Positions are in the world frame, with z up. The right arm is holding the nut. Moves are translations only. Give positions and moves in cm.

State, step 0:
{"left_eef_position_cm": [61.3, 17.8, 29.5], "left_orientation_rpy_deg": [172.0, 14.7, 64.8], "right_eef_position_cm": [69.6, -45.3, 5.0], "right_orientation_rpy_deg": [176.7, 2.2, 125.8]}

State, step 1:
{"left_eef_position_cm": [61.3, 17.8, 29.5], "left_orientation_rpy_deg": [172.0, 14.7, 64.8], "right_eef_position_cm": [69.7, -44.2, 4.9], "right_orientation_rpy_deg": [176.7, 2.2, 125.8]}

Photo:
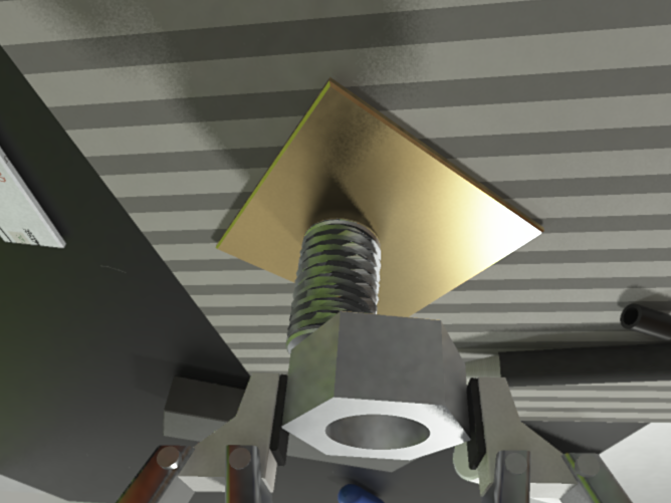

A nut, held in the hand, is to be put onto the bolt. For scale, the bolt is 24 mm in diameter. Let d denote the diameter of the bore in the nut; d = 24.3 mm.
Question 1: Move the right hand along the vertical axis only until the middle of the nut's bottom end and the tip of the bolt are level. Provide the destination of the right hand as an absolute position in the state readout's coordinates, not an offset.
[69.7, -44.2, 4.7]
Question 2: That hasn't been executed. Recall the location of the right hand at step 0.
[69.6, -45.3, 5.0]
